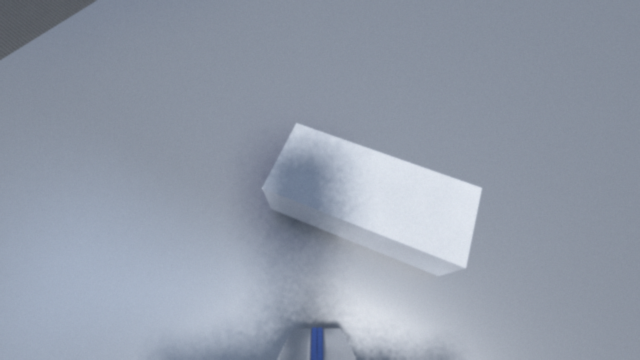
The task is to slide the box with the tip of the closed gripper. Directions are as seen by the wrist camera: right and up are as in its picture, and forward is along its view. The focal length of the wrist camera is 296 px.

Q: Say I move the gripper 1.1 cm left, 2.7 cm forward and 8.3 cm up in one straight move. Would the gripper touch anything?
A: Yes.

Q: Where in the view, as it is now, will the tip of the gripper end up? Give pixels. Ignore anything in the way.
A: (293, 128)

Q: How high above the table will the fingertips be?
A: 1.3 cm
